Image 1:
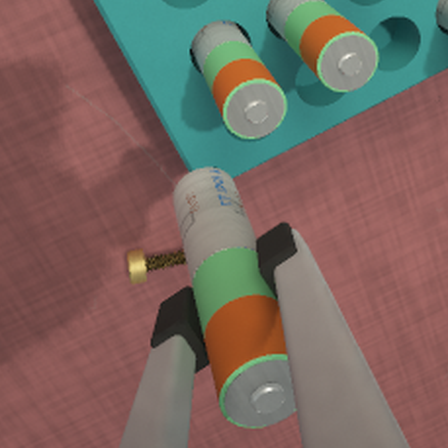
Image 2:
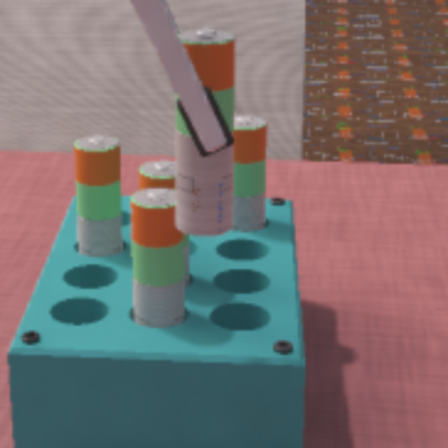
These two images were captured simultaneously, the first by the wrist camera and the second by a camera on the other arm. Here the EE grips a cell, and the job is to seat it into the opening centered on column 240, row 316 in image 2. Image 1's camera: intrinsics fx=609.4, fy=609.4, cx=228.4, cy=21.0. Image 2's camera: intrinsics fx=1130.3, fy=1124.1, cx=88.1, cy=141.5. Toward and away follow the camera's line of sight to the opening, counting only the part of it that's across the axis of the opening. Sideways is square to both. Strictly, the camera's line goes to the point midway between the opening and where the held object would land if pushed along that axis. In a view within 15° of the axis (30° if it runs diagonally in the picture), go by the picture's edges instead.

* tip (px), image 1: (204, 194)
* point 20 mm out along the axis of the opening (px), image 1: (273, 152)

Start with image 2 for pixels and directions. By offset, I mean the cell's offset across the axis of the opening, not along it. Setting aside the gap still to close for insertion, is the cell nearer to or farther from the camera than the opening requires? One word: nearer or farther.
nearer

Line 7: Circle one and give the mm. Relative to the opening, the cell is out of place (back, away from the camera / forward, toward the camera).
Forward, toward the camera, 18 mm
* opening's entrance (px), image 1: (252, 115)

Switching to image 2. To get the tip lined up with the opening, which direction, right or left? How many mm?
right, 10 mm

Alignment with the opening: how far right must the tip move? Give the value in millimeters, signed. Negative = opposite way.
+10
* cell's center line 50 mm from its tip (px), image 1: (266, 394)
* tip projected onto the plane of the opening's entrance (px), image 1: (181, 120)
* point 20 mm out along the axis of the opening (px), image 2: (240, 251)
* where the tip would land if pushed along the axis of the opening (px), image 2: (204, 347)
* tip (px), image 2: (204, 226)
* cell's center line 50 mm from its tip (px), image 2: (205, 35)

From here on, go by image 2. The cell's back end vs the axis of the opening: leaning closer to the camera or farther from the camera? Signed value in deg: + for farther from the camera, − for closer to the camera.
-0.1

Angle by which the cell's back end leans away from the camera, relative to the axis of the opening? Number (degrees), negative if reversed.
-0.1
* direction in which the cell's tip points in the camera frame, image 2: [0.03, 0.95, 0.32]
